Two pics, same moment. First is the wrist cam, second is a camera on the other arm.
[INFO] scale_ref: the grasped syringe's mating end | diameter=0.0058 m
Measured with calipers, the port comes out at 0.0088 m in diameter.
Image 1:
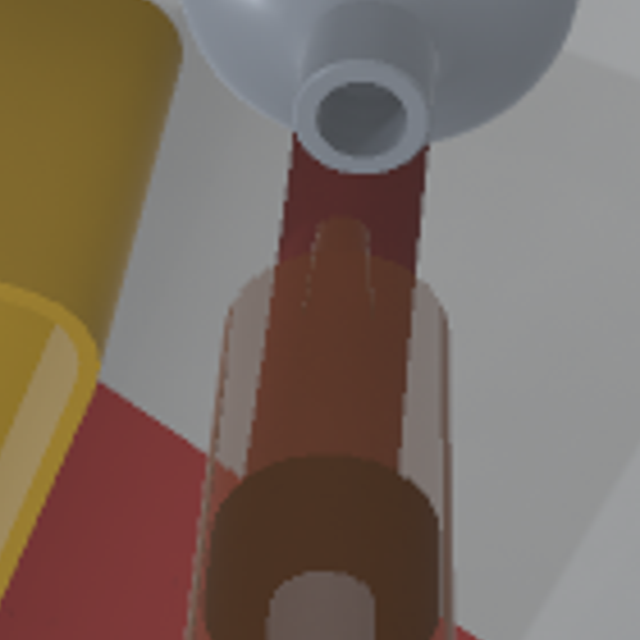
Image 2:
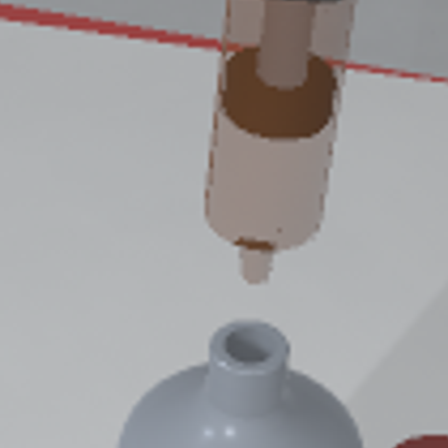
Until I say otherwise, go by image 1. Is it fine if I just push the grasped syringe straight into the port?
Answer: Not yet. Swing the grasped syringe's tail end 2.8° left, pivoting on its tip. Then push it straight in.

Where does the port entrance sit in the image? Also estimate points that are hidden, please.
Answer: (361, 120)

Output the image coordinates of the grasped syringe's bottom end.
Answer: (342, 236)

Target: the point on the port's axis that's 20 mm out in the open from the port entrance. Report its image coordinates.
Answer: (344, 264)

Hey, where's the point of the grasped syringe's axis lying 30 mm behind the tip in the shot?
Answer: (327, 515)

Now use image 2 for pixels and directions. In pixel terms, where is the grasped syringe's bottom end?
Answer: (254, 275)

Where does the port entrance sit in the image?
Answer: (249, 345)

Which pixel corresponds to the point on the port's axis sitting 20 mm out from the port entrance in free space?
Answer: (256, 250)

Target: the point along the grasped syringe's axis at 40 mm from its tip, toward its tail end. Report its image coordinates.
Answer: (282, 63)

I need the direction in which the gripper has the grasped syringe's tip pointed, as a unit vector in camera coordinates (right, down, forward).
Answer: [-0.13, 0.84, 0.53]

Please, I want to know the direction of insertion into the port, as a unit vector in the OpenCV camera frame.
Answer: [-0.08, 0.83, 0.55]

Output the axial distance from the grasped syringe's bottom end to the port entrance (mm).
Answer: 16 mm

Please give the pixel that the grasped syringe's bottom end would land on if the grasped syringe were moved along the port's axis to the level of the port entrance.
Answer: (249, 348)

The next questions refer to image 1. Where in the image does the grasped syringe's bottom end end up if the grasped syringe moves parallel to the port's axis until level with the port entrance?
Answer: (355, 125)
